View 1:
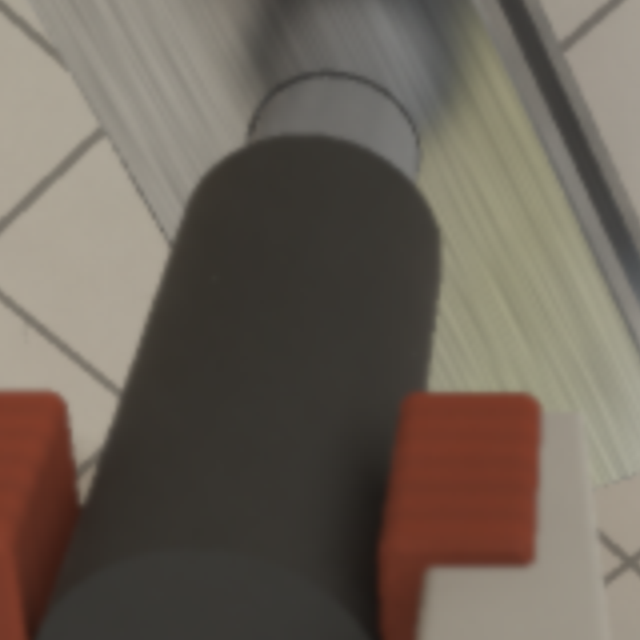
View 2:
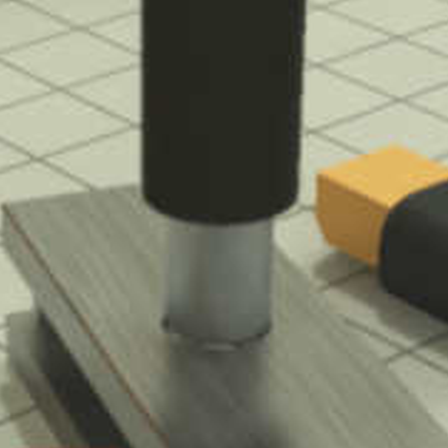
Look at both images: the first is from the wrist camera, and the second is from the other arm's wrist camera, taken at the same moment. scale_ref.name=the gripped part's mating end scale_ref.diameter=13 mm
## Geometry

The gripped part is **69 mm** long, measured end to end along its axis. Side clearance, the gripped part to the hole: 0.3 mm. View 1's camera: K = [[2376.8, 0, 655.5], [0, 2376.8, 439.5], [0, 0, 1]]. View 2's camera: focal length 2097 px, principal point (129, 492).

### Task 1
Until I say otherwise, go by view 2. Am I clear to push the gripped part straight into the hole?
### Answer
Yes. It's lined up and straight, so slide it straight in.
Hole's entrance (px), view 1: (333, 152)
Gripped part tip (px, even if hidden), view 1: (335, 151)
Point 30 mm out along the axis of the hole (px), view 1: (290, 341)
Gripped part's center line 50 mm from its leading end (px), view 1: (253, 502)
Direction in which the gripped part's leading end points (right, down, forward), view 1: [-0.02, -0.52, 0.85]
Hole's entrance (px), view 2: (216, 322)
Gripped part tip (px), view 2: (218, 320)
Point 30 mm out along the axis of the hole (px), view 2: (221, 94)
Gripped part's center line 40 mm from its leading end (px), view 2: (223, 9)
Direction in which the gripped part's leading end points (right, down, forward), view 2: [0.01, 0.84, 0.54]
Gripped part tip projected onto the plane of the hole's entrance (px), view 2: (218, 321)
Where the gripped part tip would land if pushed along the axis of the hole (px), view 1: (335, 150)
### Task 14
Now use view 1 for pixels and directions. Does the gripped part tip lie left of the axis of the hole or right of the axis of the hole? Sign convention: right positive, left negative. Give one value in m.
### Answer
0.0001
